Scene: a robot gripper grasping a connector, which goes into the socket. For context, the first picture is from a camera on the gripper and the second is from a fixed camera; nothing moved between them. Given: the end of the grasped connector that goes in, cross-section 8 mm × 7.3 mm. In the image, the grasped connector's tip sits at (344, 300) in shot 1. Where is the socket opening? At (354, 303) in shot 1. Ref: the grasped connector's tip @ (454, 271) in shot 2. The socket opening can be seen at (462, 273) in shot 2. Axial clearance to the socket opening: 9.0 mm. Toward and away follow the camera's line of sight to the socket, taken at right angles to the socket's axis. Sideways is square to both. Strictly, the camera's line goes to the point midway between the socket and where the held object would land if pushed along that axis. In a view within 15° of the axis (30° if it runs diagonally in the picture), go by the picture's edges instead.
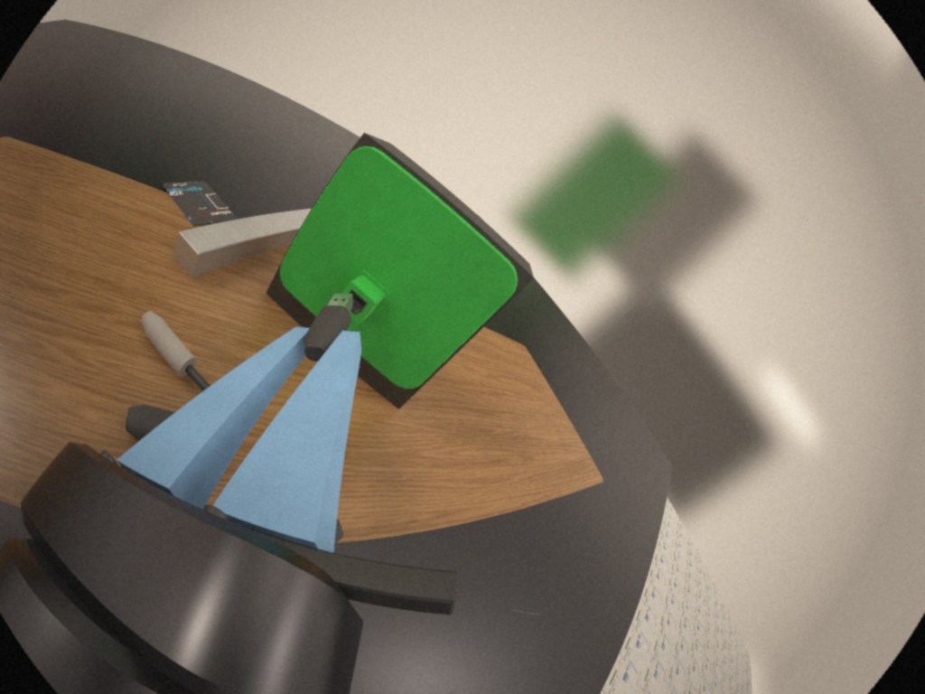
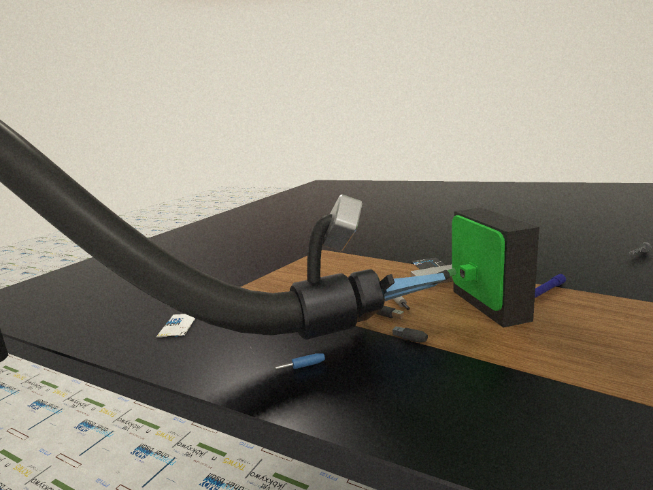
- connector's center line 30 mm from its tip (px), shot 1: (321, 342)
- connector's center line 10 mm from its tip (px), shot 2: (447, 274)
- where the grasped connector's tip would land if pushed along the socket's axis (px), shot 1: (353, 294)
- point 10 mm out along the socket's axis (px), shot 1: (344, 310)
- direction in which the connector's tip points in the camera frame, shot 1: [0.00, -0.61, 0.79]
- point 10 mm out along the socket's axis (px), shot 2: (454, 274)
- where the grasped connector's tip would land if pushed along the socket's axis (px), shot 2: (461, 270)
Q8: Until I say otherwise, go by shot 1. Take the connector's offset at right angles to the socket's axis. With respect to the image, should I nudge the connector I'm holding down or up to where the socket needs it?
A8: down
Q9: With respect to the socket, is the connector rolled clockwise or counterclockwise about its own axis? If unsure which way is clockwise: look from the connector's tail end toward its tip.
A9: counterclockwise
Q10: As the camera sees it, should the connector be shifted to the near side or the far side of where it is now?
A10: the far side
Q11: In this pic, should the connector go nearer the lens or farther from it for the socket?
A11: Farther
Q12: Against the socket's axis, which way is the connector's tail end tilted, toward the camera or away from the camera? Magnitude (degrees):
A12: 0°
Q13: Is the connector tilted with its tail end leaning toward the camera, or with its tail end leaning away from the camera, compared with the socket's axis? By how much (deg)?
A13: 0°
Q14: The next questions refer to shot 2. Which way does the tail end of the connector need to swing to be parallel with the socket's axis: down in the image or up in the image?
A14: up
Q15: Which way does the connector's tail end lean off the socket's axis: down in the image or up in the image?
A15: down
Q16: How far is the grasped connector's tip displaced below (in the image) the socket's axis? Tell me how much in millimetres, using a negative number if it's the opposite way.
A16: -4
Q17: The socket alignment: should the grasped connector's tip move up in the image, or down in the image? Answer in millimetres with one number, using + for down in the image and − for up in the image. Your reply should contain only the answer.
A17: +4
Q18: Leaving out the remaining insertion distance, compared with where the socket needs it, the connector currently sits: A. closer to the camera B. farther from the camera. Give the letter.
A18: B
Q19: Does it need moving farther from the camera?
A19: No.
